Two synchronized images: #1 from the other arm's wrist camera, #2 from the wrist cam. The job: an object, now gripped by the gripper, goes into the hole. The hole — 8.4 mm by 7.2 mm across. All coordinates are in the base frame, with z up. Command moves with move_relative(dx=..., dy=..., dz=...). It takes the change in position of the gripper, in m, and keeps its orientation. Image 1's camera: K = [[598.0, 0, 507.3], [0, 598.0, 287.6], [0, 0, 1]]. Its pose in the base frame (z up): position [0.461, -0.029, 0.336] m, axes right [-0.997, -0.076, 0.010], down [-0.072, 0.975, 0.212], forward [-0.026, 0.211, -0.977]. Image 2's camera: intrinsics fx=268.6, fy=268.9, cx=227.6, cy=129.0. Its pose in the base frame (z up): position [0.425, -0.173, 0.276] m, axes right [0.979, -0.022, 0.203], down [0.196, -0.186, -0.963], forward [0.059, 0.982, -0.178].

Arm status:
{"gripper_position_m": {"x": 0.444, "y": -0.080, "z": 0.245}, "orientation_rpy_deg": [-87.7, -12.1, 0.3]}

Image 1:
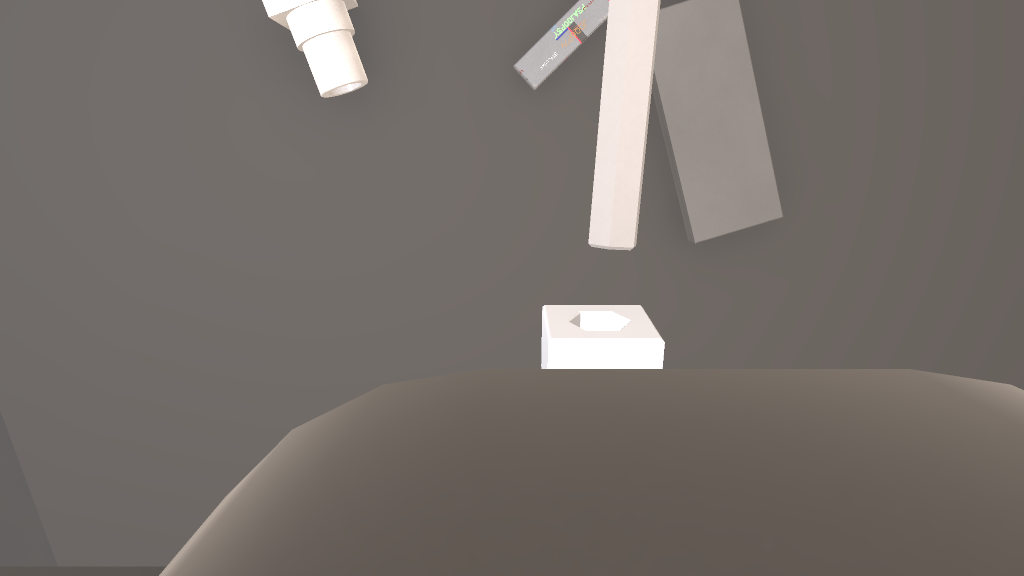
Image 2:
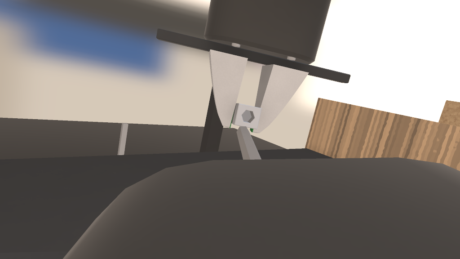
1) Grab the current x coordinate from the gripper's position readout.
0.444
